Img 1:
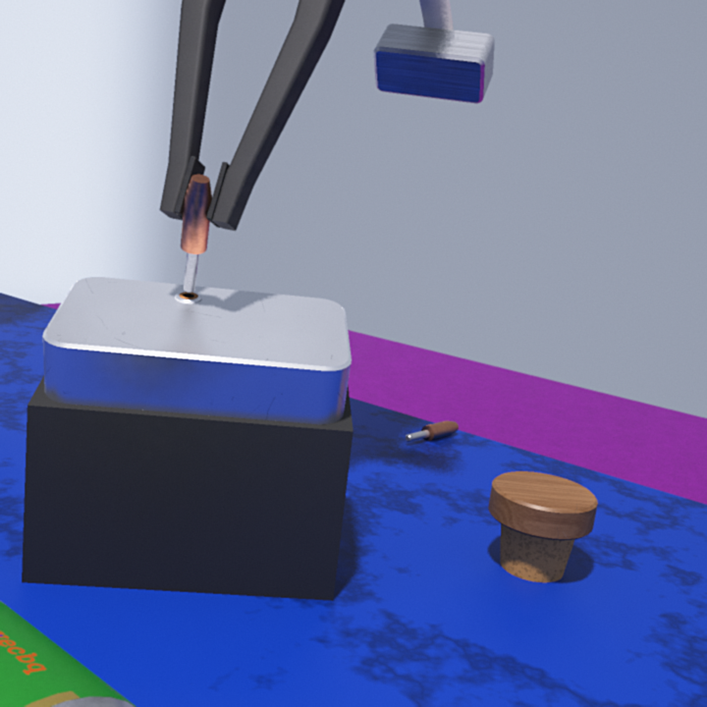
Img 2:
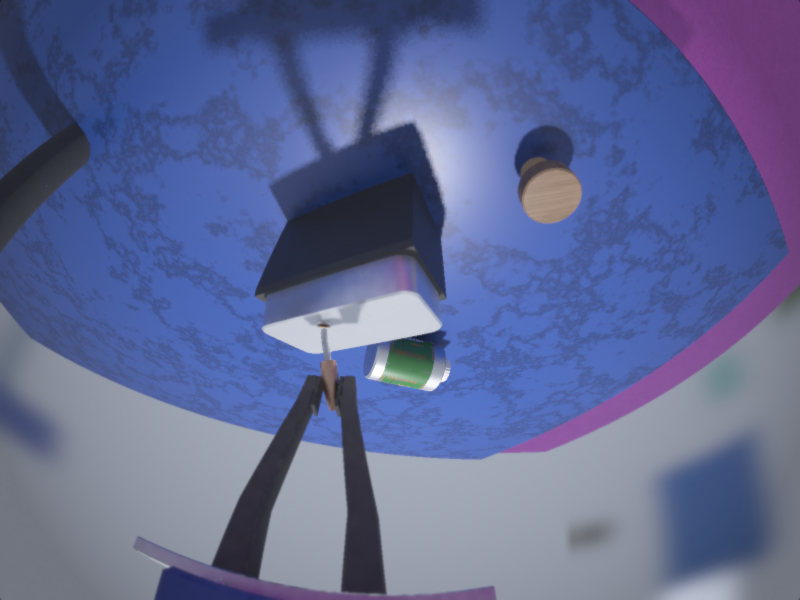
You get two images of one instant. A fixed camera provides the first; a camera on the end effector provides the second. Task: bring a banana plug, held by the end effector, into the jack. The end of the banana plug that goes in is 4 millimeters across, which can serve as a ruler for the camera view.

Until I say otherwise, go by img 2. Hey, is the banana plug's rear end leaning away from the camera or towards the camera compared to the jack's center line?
Away
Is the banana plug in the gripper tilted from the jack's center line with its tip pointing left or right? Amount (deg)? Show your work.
Tip at (323, 329)
30 mm back along its center line: (331, 384)
If it were straight, that would be at (322, 383)
The difference has a component of 9.1 px right
At about 1.93 px/mm, that's 9.1 / 1.93 = 4.7 mm
Its rear end leans asin(4.7 / 30) = 9° that way, so its tip points left
Answer: 9° left
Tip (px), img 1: (189, 290)
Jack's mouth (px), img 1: (188, 295)
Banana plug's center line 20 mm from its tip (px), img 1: (194, 242)
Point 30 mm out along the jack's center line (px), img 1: (192, 215)
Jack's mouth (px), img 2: (323, 325)
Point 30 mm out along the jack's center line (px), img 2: (322, 379)
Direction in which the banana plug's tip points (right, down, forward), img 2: [-0.19, -0.93, 0.31]
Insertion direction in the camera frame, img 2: [-0.06, -0.89, 0.45]
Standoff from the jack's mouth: 2.1 mm
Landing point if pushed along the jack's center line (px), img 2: (323, 325)
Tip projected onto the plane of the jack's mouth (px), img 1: (188, 295)
